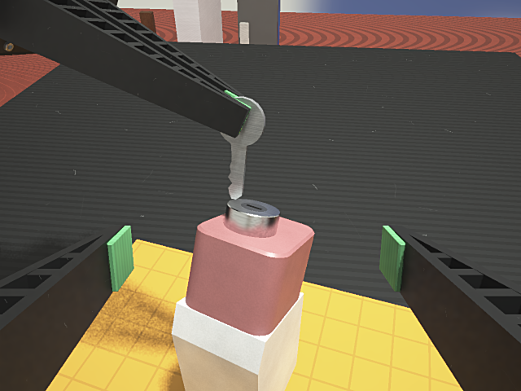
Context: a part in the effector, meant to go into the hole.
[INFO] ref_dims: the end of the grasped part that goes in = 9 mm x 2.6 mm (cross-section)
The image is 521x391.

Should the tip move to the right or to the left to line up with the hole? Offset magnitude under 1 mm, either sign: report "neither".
Right
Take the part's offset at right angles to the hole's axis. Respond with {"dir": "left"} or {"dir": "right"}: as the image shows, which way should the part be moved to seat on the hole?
{"dir": "right"}
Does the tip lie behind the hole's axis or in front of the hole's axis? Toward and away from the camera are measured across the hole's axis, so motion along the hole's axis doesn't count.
Behind
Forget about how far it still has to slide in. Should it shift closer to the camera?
Yes
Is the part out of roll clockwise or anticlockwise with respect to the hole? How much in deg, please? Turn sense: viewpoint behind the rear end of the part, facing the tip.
Can't tell exactly from this view: somewhere between 6° clockwise and 24° anticlockwise. A closer look or another angle would help.
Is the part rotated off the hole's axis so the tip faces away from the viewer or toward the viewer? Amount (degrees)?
10° away
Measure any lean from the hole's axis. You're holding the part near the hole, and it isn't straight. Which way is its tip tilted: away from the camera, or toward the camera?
away
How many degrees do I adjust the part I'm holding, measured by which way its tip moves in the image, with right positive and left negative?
-5°
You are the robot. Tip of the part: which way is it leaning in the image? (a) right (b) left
a
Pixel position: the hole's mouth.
(254, 207)
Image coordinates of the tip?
(234, 198)
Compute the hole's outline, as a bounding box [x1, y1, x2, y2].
[245, 204, 262, 210]
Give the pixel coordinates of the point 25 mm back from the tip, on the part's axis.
(238, 156)
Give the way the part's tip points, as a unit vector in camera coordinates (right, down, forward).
[-0.11, 0.91, 0.40]
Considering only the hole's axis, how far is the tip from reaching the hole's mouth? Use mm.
2 mm
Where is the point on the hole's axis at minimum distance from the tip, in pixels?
(254, 204)
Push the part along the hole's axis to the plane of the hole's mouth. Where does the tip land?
(233, 200)
